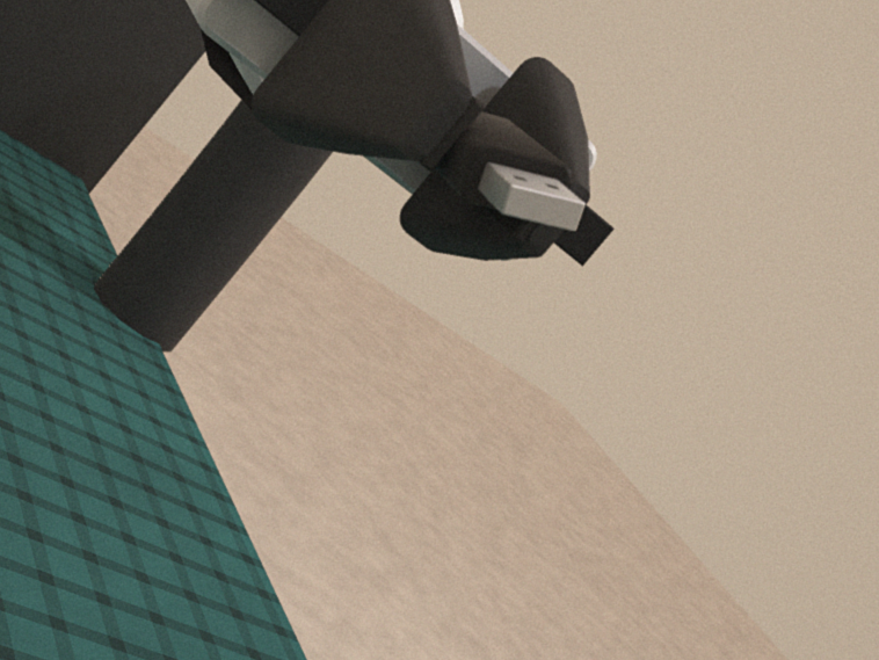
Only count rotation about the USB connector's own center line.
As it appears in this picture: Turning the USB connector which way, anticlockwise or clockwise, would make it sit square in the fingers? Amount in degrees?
clockwise, 23°

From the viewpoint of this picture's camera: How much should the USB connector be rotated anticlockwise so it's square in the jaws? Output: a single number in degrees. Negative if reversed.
-23

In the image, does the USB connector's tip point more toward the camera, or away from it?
toward
